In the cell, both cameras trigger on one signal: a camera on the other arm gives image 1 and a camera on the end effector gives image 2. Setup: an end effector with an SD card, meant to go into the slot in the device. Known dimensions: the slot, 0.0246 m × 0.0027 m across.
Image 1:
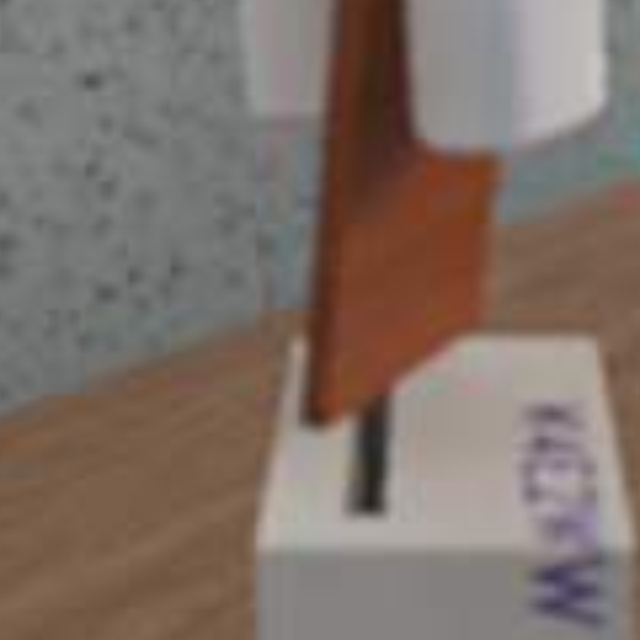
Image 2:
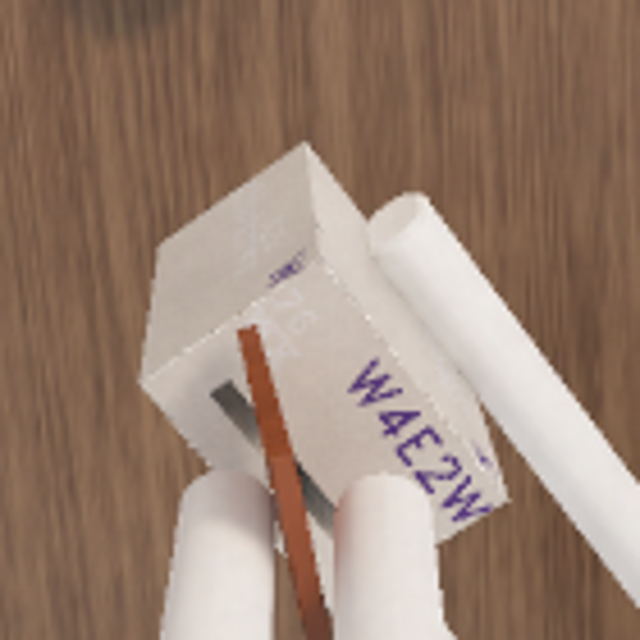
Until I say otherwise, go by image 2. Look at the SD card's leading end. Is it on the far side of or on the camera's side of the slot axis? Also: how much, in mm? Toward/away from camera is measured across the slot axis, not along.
Camera's side, 5.5 mm

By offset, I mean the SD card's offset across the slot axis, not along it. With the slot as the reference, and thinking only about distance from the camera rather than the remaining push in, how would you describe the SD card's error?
Closer to the camera than the target

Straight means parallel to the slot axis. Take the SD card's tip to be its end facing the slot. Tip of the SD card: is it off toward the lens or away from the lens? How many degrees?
Away from the lens, 3.6°

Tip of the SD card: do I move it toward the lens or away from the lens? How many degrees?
Toward the lens, 3.6°

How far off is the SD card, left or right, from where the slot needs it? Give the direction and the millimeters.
2.0 mm left

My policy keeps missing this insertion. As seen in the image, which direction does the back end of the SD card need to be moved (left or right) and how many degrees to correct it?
Left, 5.2 degrees

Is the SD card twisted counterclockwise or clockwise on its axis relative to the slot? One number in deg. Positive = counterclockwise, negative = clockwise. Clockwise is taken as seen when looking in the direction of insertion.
-25.6

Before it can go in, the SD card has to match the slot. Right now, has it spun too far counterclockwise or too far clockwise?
clockwise

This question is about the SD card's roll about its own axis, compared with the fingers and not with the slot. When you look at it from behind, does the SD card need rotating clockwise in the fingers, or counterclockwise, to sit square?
clockwise
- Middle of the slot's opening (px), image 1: [371, 433]
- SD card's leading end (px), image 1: [394, 375]
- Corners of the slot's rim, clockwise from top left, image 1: [359, 364], [395, 364], [385, 516], [342, 516]
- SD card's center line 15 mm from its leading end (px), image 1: [416, 170]
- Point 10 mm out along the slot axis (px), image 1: [368, 296]
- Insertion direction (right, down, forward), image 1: [0.00, 0.90, 0.43]
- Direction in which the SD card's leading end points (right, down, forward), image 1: [-0.11, 0.90, 0.42]
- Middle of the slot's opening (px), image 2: [290, 471]
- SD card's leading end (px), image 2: [269, 434]
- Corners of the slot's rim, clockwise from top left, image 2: [208, 393], [229, 379], [368, 547], [348, 560]
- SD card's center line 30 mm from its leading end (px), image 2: [305, 575]
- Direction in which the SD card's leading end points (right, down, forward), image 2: [-0.09, -0.28, 0.95]
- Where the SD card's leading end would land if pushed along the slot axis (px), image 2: [269, 425]
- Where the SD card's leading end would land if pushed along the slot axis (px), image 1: [394, 400]
